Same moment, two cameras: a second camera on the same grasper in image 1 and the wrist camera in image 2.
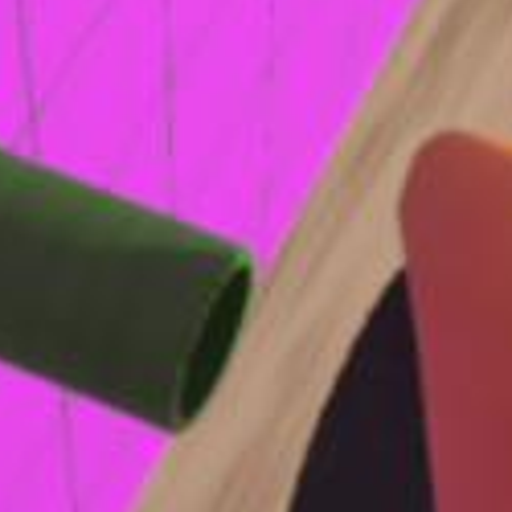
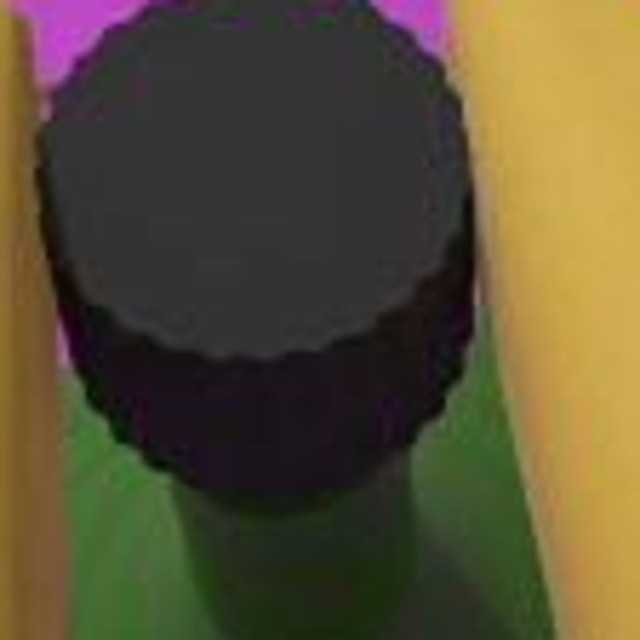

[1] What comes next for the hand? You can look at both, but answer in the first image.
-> It's lined up and straight, so slide it straight on.
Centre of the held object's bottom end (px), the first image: (354, 402)
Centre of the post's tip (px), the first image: (215, 342)
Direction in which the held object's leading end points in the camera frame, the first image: [-0.89, -0.39, 0.22]
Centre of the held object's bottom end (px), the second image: (268, 310)
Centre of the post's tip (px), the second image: (279, 403)
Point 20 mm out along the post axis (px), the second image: (239, 159)
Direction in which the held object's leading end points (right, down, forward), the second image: [0.11, 0.59, 0.80]
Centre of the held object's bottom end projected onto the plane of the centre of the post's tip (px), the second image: (283, 402)
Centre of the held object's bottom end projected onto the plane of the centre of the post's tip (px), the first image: (214, 345)
